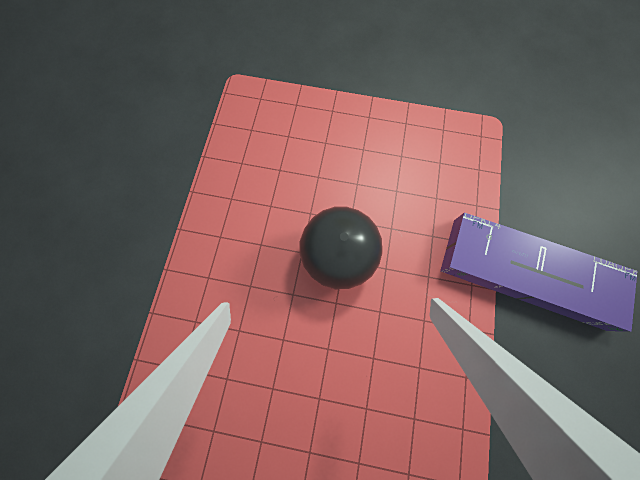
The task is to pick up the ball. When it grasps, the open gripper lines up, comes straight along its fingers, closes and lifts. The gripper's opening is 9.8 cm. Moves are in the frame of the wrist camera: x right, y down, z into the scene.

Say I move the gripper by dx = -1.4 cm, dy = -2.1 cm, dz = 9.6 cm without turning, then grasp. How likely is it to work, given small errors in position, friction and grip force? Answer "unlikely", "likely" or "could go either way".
unlikely
